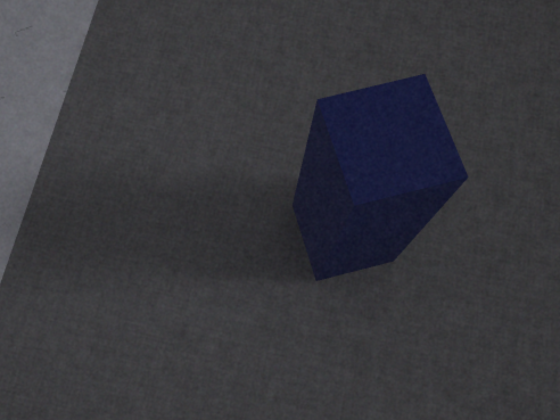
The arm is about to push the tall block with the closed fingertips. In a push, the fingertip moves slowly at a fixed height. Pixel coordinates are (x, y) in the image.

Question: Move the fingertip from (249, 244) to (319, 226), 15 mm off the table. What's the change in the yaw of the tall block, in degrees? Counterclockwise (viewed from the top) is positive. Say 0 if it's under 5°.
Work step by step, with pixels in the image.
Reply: In the image, it goes mostly right.
The center of mass is at (361, 194). Projected to the push's height, it's at (349, 217).
The push's line passes through the center of mass.
Pushing right, through the center of mass, slides it with almost no turn.
Answer: 0
